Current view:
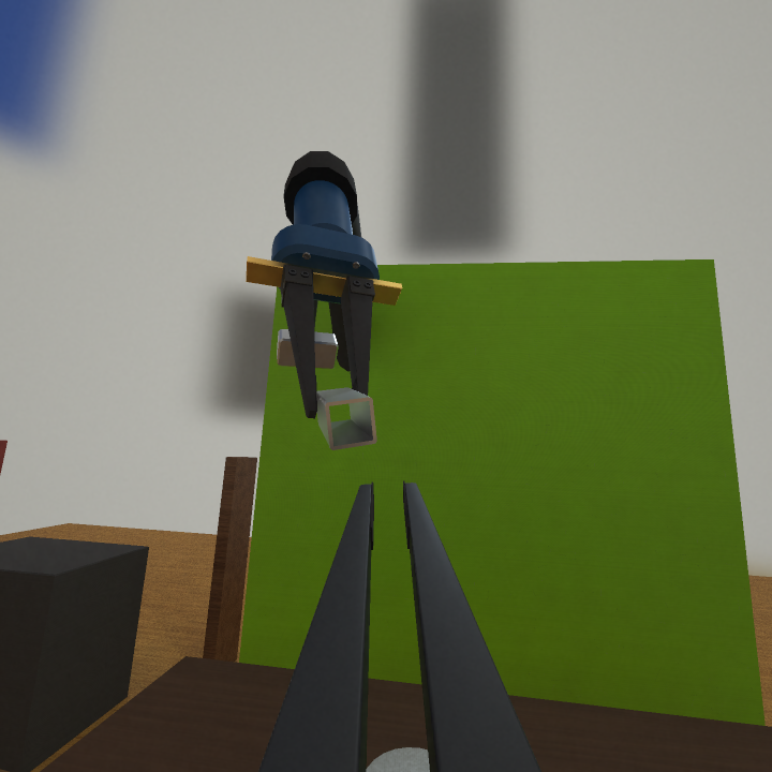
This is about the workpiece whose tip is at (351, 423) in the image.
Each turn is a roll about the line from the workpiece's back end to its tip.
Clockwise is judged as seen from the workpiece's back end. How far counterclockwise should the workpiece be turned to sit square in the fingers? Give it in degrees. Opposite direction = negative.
12.0

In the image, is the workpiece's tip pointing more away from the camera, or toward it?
toward

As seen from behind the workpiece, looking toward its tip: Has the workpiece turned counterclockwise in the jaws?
no
